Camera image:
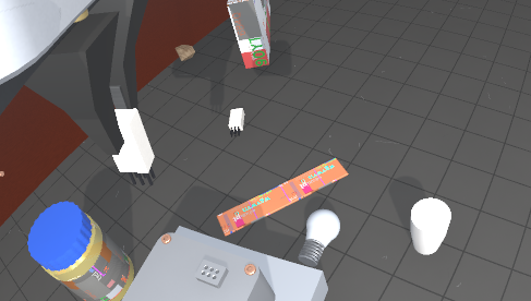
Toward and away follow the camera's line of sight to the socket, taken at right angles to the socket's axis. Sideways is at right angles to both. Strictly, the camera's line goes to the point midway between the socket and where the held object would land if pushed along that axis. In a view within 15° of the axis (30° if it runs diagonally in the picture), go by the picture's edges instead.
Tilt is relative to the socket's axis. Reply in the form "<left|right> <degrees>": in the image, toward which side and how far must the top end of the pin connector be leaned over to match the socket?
left 7.8
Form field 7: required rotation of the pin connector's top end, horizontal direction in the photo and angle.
Left, 7.8°
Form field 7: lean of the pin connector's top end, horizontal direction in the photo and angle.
Right, 7.8°
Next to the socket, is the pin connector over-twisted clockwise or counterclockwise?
counterclockwise
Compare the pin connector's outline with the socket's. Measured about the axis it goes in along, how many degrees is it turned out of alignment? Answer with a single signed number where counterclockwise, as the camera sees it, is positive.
+20.6 degrees
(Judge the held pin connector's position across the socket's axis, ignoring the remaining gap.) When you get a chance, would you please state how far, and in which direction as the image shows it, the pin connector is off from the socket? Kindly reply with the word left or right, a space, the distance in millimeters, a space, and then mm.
right 1 mm
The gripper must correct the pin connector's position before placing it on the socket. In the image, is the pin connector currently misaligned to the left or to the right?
To the right
